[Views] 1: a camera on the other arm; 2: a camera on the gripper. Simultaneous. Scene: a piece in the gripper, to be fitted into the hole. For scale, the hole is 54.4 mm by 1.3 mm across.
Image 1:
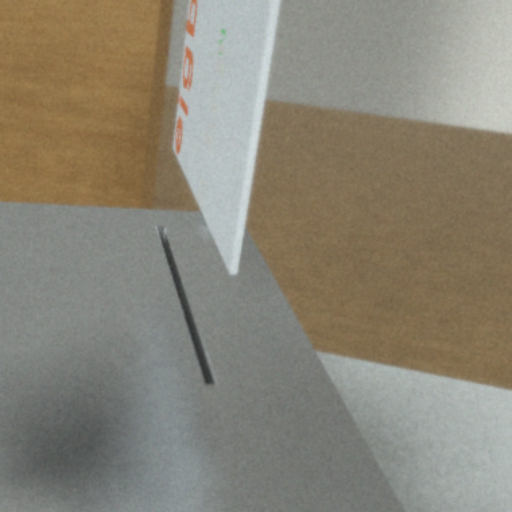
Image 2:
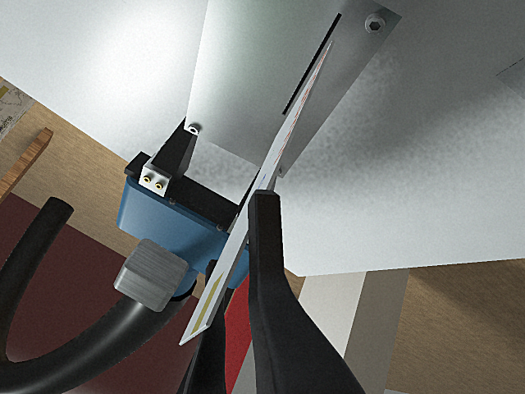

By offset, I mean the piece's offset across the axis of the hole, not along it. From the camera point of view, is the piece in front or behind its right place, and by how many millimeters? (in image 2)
In front, 2.2 mm
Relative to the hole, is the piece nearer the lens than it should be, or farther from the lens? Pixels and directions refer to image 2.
Nearer
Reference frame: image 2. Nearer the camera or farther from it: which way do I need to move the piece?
Farther from it.
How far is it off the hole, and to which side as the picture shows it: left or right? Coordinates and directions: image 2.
1.5 mm to the right
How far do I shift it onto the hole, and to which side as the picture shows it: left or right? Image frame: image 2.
1.5 mm to the left
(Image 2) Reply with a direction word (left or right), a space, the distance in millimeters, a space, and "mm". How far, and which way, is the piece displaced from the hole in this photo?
right 1.5 mm
